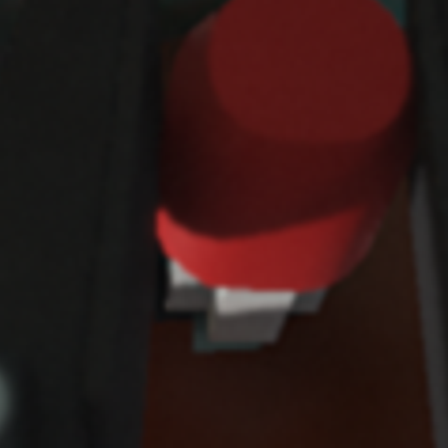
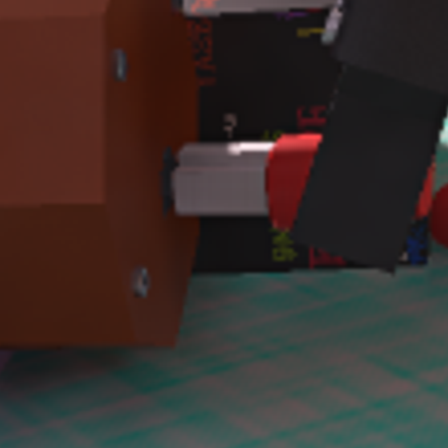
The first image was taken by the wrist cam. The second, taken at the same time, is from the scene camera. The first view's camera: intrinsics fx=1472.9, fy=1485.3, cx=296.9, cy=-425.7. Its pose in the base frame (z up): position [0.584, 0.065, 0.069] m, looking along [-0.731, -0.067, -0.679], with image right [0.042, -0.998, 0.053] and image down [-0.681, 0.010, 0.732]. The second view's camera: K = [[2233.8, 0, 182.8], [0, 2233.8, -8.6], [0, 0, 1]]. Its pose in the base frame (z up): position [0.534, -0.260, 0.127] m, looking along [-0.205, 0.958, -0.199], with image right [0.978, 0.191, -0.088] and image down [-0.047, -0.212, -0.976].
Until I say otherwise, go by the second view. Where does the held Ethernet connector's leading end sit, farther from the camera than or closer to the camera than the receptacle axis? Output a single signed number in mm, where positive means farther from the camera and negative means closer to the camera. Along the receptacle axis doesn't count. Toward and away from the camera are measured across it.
-1.2
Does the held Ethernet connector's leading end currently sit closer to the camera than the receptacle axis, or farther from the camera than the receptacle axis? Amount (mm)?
closer, 1.2 mm
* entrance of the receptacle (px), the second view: [169, 184]
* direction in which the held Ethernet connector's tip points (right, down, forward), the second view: [-0.95, 0.04, 0.30]
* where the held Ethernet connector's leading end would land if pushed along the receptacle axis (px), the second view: [167, 183]
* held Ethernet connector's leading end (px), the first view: [241, 266]
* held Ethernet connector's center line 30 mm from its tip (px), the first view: [292, 110]
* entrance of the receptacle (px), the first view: [226, 272]
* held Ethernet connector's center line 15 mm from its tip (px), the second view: [278, 182]
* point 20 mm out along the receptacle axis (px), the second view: [297, 180]
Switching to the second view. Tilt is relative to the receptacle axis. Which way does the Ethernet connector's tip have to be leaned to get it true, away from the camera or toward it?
Toward
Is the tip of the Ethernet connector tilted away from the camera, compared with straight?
Yes
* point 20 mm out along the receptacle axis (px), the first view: [229, 175]
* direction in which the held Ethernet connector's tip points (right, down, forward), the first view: [-0.14, 0.67, 0.73]
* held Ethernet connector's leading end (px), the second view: [183, 183]
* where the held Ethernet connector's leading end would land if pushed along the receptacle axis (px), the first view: [240, 276]
